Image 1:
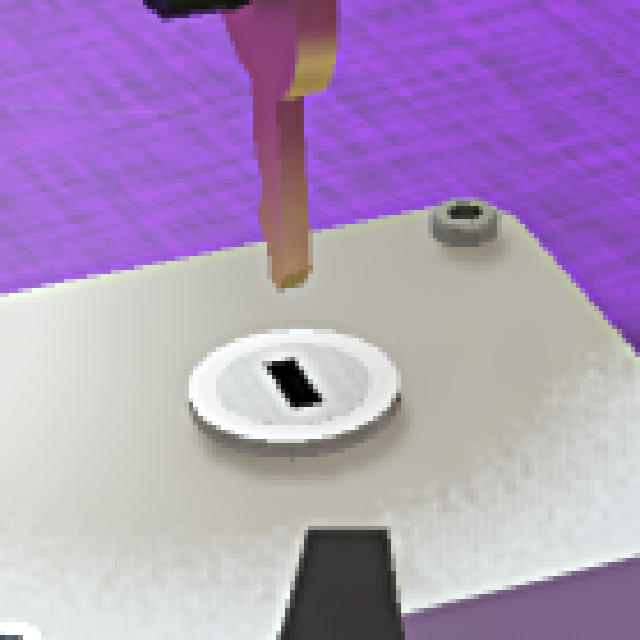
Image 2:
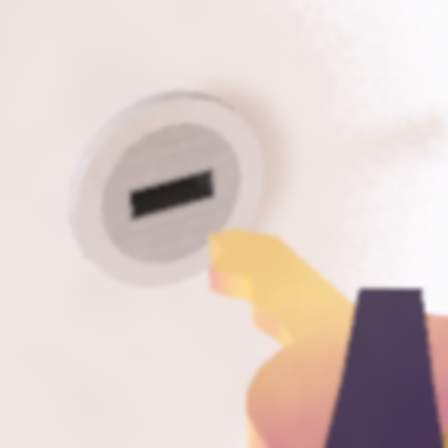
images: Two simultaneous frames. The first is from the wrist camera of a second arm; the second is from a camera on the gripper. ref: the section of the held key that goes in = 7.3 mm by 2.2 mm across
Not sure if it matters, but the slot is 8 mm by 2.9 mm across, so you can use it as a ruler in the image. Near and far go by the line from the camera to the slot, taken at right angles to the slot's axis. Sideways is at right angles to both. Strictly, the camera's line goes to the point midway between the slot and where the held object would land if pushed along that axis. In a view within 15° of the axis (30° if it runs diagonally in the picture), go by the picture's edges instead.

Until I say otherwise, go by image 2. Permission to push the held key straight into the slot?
Yes. It's lined up and straight, so guide it straight in.
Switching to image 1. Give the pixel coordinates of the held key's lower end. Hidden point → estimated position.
(286, 281)
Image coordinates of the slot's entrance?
(293, 383)
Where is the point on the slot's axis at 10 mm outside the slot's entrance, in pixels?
(287, 282)
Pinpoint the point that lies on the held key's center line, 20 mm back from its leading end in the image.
(273, 62)
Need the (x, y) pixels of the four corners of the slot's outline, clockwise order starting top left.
(262, 364), (294, 357), (325, 403), (293, 410)
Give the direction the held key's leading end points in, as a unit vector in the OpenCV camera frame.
[0.01, 0.79, 0.62]
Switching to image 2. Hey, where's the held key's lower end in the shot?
(221, 243)
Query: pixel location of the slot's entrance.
(172, 194)
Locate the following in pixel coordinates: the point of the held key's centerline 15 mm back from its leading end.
(309, 324)
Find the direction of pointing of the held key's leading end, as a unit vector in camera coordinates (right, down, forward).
[-0.54, -0.39, 0.74]
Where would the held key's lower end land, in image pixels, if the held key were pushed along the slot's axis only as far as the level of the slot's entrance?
(169, 195)
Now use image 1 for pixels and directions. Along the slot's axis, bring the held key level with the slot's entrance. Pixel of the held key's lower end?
(292, 382)
